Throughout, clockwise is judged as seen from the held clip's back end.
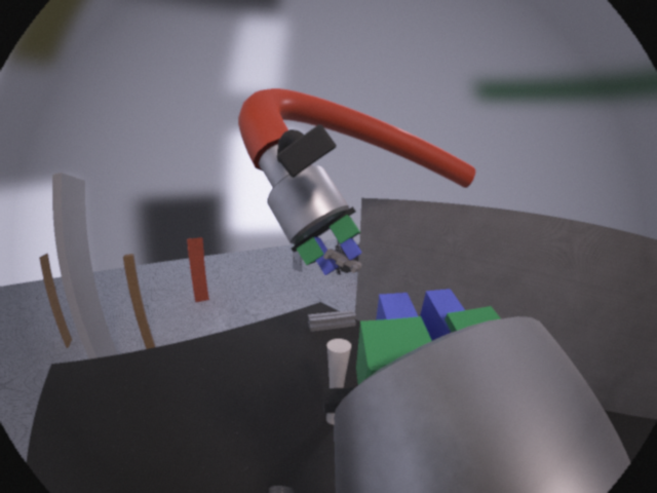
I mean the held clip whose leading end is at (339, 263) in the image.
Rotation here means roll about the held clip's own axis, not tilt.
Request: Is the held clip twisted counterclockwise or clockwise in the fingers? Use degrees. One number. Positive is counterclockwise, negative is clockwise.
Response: -31
